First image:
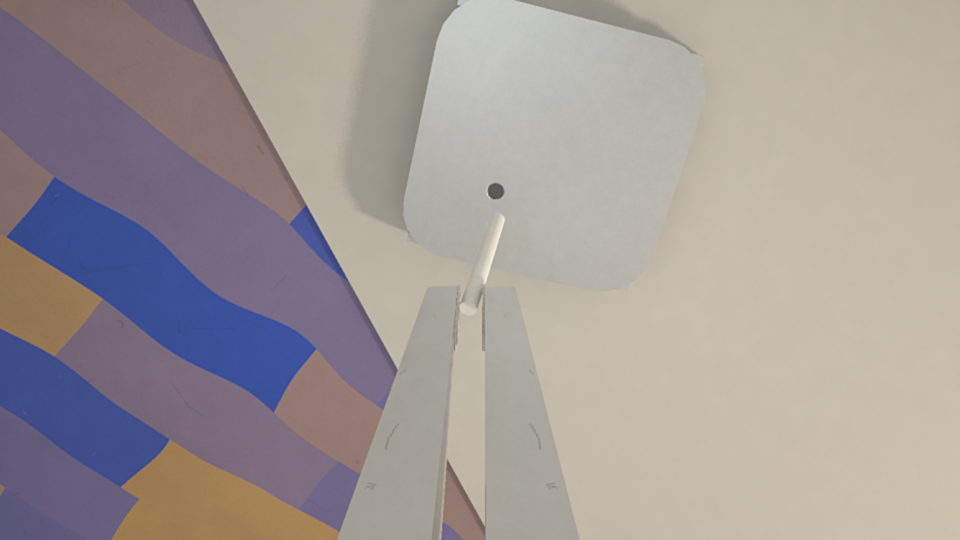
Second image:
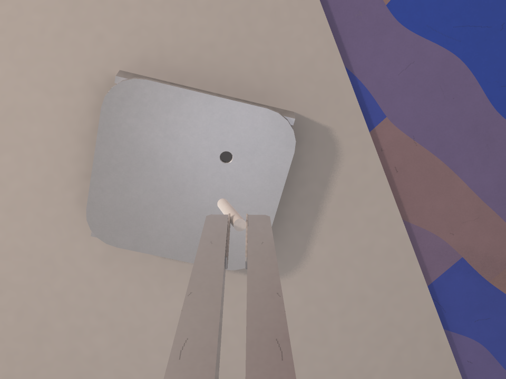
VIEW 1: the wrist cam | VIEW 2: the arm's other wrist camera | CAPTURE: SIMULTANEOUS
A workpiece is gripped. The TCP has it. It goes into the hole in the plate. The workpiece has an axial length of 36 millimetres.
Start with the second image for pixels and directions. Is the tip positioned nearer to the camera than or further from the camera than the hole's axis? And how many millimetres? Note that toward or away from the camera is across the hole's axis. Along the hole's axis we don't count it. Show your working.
The second image: tip at [222, 203], hole at [226, 157]
The first image: tip at [497, 218], hole at [495, 191]
Let g be the gap along the axis, d the offset away from the second image's camera, and s the offset to the right in the second image
s ≈ 0.3 mm
In the second image it looks 17.1 mm out along the axis: 0.4 g + 0.92 d = 17.1
In the first image it looks 7.2 mm out along the axis: 0.26 g - 0.95 d - 0.15 s = 7.2
Solving: g = 37.0 mm, d = 2.5 mm
So: further, 2.5 mm

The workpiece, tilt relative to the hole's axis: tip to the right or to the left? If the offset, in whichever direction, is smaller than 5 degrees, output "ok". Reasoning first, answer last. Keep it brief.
Tip at [222, 203]
30 mm back along its center line: [236, 220]
If it were straight, that would be at [218, 247]
The difference has a component of 15.3 px to the right
At about 3.11 px/mm, that's 15.3 / 3.11 = 4.9 mm
Its back end leans asin(4.9 / 30) = 9° that way, so its tip points to the left
So: left

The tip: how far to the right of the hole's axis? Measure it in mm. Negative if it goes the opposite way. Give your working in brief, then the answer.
Tip at [222, 203], hole at [226, 157]
Gap along the axis ≈ 36.8 mm
Pushed straight in, it lands at [226, 162]
Its miss has a component of 0.8 px to the right
Scale that way ≈ 2.39 px/mm
Offset = 0.8 / 2.39 = 0.3 mm
So: 0.3

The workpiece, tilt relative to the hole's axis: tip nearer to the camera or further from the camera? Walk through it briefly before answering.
Tip at [222, 203]
30 mm back along its center line: [236, 220]
If it were straight, that would be at [218, 247]
The difference has a component of 25.0 px nearer to the camera
At about 2.68 px/mm, that's 25.0 / 2.68 = 9.3 mm
Its back end leans asin(9.3 / 30) = 18° that way, so its tip points further from the camera
So: further

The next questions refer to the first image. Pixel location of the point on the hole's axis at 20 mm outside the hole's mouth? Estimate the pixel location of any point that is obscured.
[496, 209]

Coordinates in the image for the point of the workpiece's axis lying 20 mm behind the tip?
[482, 265]

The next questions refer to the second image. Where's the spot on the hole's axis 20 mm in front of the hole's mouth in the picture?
[224, 178]

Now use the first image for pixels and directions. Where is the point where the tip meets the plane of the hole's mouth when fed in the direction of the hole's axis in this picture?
[495, 183]
